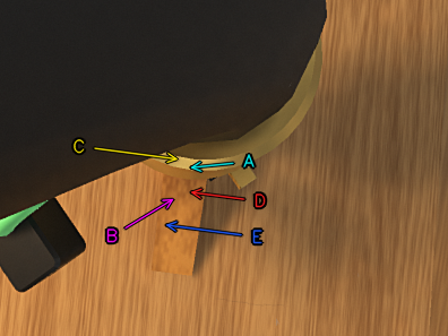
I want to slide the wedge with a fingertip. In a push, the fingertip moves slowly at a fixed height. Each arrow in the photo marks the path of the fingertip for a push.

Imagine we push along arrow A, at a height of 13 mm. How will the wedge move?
It slides, and turns counterclockwise by about 25° (seen from above).

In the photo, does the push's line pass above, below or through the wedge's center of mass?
Above it

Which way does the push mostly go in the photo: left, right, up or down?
left

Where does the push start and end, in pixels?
From [233, 163] to [191, 167]
